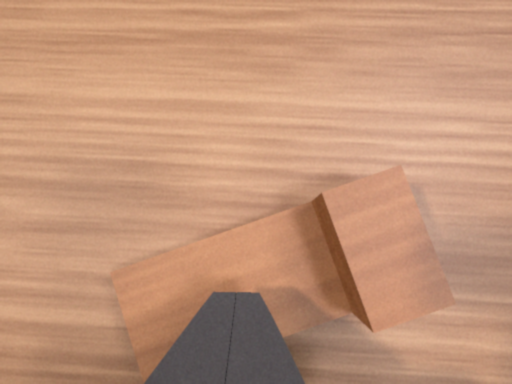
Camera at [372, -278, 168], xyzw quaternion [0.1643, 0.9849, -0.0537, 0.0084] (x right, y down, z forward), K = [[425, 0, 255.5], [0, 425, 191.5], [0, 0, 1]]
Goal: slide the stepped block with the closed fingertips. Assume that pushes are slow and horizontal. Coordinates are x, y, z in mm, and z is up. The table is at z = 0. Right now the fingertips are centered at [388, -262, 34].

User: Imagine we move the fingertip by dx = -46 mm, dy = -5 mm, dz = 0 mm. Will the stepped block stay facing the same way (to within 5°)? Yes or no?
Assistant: Yes
